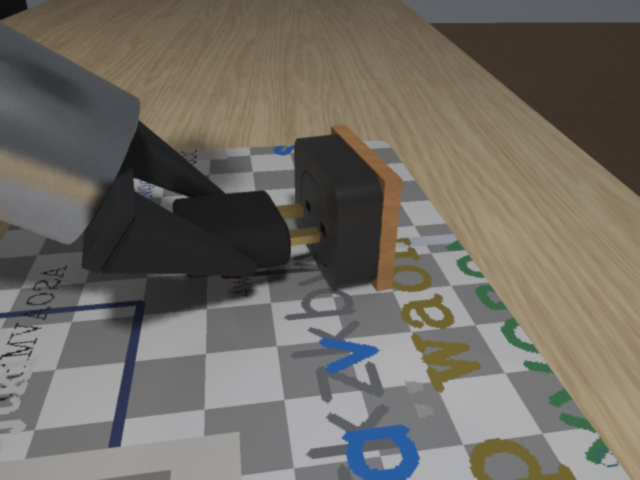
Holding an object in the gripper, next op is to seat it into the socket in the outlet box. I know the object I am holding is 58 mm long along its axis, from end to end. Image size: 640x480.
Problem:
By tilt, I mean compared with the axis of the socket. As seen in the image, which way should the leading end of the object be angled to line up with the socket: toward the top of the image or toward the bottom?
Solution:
top

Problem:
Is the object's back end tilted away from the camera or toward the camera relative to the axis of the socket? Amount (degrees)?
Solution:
4 deg toward

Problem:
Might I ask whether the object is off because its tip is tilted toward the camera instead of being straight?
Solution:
No

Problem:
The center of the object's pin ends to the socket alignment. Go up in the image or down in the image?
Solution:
up

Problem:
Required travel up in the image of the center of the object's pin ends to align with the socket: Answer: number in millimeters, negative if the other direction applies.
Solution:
1.4

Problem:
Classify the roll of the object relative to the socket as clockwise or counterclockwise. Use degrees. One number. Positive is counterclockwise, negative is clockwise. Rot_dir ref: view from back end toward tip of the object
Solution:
-2
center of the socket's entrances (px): (315, 217)
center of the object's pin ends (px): (310, 221)
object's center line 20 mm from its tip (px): (267, 226)
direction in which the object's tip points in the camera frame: [0.93, -0.12, 0.34]
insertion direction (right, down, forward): [0.95, -0.16, 0.27]
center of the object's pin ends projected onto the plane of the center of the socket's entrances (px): (315, 220)
